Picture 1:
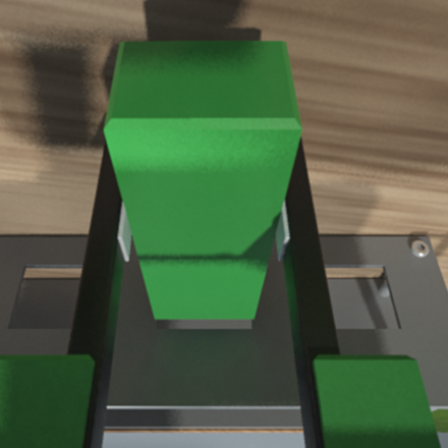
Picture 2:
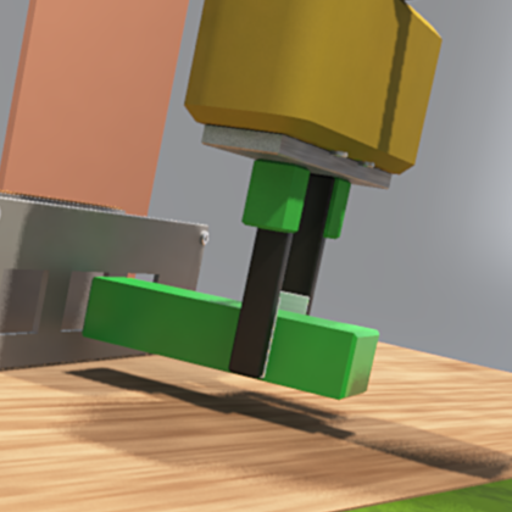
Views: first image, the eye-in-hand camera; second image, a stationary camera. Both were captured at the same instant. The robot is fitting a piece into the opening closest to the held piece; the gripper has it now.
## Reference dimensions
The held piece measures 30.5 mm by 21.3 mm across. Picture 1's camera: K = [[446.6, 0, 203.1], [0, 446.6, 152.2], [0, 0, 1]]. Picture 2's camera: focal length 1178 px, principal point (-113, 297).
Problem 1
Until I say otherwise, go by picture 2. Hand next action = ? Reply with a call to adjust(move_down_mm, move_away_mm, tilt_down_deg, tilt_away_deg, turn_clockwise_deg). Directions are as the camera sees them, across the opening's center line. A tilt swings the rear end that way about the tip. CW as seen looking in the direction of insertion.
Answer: adjust(0.0, 0.0, 0, 0, 0)
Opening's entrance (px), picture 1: (204, 295)
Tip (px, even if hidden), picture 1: (204, 287)
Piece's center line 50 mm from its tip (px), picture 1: (203, 205)
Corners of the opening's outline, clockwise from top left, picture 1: (160, 265), (248, 265), (252, 328), (156, 329)
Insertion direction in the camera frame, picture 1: [0.00, 0.62, 0.78]
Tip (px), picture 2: (103, 305)
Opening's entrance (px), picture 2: (85, 301)
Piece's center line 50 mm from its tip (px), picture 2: (238, 336)
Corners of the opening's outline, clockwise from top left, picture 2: (71, 271), (109, 272), (98, 329), (60, 331)
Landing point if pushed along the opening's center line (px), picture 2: (85, 301)
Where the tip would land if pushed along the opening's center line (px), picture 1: (204, 295)

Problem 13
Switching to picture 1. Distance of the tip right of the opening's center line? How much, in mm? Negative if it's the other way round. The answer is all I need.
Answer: 0.0
